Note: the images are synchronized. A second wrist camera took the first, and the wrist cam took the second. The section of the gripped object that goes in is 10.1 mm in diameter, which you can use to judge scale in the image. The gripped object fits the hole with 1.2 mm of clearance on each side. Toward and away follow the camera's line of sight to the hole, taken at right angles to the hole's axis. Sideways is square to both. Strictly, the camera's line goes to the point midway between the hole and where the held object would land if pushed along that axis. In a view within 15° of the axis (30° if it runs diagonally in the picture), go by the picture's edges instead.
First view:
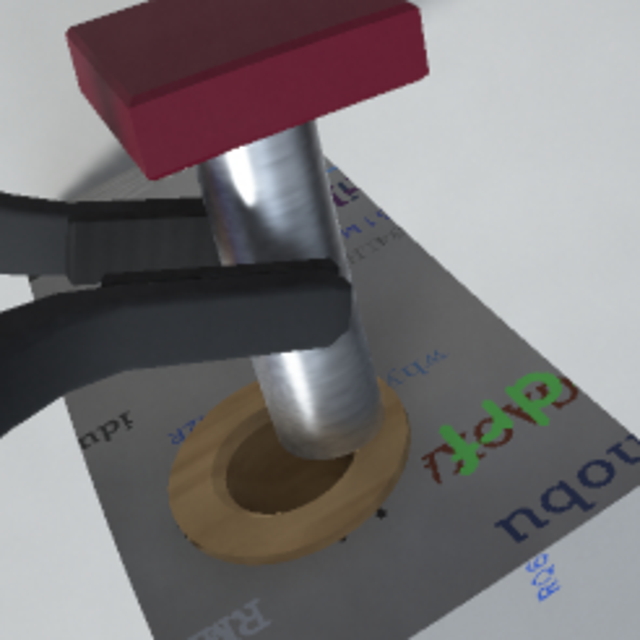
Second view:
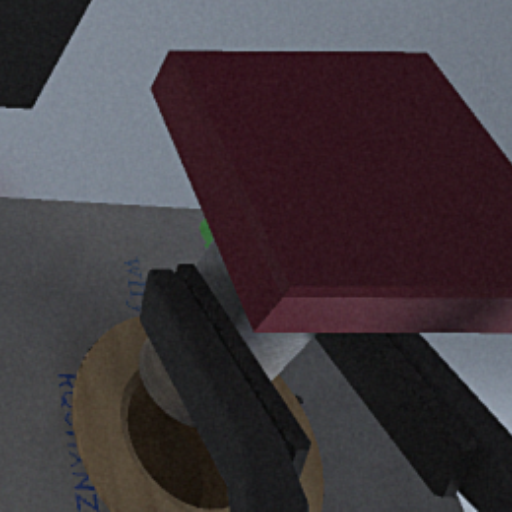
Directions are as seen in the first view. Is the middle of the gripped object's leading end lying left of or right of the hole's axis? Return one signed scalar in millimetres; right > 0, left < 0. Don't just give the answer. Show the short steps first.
Tip at (330, 421), hole at (284, 453)
Gap along the axis ≈ 0.8 mm
Pushed straight in, it lands at (333, 427)
Its miss has a component of 56.1 px right
Scale that way ≈ 10.89 px/mm
Offset = 56.1 / 10.89 = 5.2 mm
Answer: 5.2
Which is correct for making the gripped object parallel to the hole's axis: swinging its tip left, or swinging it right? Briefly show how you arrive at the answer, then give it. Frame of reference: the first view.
Tip at (330, 421)
30 mm back along its center line: (247, 114)
If it were straight, that would be at (202, 133)
The difference has a component of 49.9 px right
At about 13.05 px/mm, that's 49.9 / 13.05 = 3.8 mm
Its rear end leans asin(3.8 / 30) = 7° that way, so its tip points left
Answer: right
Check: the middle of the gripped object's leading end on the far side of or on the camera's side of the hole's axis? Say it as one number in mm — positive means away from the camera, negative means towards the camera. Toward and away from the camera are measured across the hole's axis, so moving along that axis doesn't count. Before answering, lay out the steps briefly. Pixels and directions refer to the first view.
The first view: tip at (330, 421), hole at (284, 453)
The second view: tip at (190, 376), hole at (196, 434)
Let g be the gap along the axis, d the offset away from the first view's camera, and s the offset to the right in the first view
s ≈ 5.1 mm
In the first view it looks 0.5 mm out along the axis: 0.77 g + 0.64 d - 0.02 s = 0.5
In the second view it looks 2.9 mm out along the axis: 0.45 g - 0.74 d + 0.5 s = 2.9
Solving: g = 0.8 mm, d = 0.0 mm
Answer: 0.0
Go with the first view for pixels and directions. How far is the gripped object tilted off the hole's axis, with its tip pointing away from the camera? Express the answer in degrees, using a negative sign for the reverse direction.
-1
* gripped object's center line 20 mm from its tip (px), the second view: (268, 279)
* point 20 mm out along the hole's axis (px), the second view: (289, 375)
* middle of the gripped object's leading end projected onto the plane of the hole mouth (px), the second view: (187, 379)
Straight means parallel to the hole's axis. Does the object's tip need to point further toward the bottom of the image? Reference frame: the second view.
No
